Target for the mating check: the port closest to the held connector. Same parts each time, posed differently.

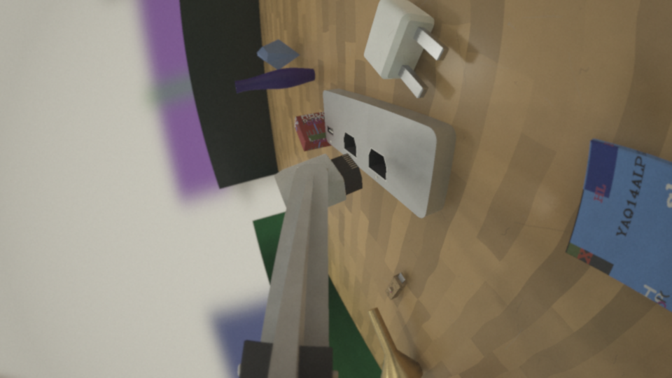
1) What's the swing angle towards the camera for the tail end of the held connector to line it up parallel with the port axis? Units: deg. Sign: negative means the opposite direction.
+6

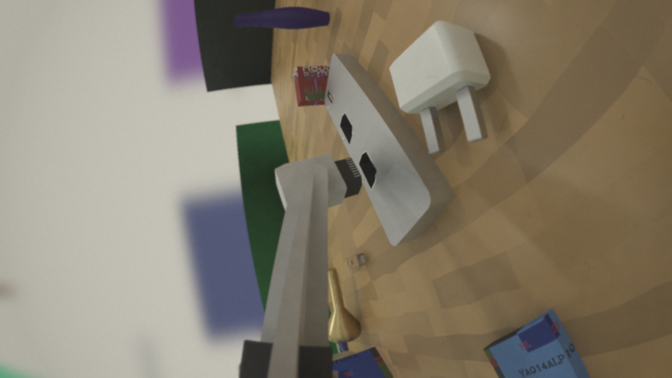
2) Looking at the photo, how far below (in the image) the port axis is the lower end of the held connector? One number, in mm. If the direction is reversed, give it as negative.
+1.9
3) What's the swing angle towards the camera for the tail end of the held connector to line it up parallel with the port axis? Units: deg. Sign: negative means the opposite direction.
-1

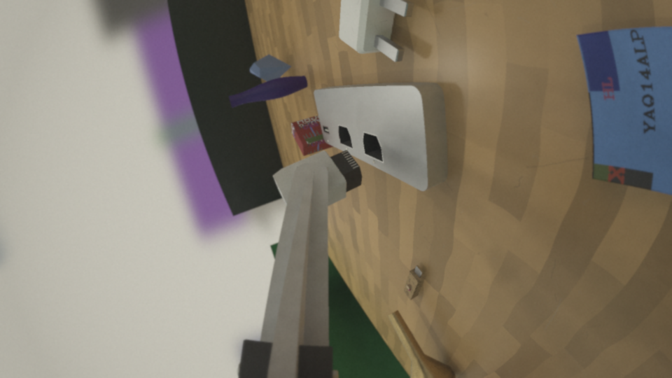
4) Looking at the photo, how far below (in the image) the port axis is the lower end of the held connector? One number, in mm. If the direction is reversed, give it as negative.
+7.5
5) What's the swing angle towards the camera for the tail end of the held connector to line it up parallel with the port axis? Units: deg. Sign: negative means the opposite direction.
+2

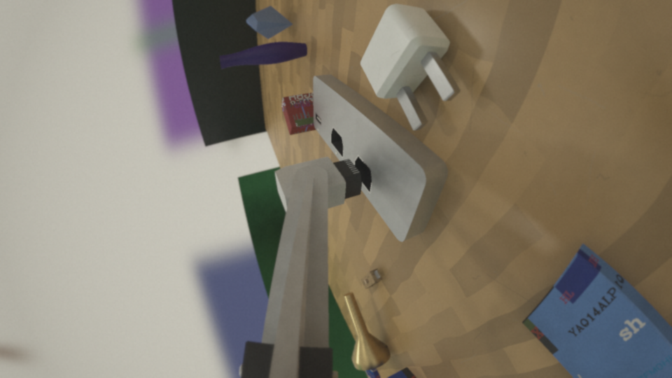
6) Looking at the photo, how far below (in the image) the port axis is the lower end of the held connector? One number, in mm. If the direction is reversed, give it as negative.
0.0
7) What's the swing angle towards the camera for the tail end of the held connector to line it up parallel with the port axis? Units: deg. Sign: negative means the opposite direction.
0
